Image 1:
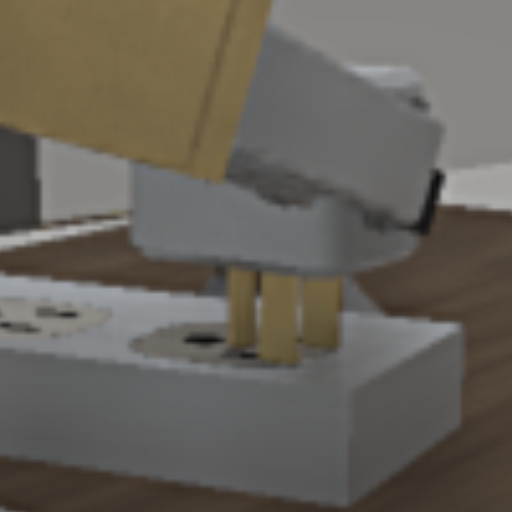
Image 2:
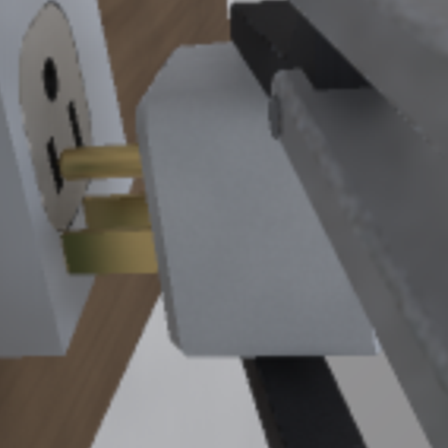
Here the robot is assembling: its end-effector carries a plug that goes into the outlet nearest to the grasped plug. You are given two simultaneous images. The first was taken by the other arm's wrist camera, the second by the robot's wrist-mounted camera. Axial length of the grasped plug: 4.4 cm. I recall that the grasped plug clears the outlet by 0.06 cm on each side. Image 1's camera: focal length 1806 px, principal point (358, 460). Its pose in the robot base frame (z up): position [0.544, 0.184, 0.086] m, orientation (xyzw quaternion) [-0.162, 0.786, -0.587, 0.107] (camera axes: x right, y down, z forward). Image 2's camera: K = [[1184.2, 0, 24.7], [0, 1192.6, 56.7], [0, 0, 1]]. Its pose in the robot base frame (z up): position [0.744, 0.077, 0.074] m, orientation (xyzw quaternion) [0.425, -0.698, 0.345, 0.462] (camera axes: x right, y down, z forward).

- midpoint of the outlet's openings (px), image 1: (236, 343)
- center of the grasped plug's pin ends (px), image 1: (272, 351)
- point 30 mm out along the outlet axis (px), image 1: (236, 160)
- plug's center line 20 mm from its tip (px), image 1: (274, 225)
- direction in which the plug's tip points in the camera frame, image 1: [-0.03, 0.96, 0.28]
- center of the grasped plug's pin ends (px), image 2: (69, 202)
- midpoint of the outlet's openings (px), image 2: (58, 115)
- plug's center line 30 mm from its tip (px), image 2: (274, 191)
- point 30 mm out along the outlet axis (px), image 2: (258, 99)
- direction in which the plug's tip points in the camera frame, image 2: [-0.94, 0.09, 0.32]
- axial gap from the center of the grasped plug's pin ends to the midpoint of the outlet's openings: 0.002 m
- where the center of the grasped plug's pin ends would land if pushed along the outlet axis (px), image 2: (59, 202)
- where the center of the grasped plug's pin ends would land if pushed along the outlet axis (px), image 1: (272, 360)

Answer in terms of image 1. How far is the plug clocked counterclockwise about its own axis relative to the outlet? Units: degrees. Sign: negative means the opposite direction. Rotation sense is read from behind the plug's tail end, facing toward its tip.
-7

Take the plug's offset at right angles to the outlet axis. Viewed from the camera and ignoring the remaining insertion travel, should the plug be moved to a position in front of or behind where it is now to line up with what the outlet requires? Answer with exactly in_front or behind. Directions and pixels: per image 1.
behind

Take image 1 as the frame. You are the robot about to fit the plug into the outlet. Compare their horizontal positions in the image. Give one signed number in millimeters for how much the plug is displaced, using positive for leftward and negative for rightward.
-6 mm

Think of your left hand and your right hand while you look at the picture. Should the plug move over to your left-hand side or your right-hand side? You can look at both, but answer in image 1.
It should move over to the left-hand side.

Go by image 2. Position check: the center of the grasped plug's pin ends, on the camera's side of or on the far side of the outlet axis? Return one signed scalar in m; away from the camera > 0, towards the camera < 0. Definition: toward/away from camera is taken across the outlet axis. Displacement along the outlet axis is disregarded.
-0.002

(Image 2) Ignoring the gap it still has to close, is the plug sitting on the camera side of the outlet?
Yes
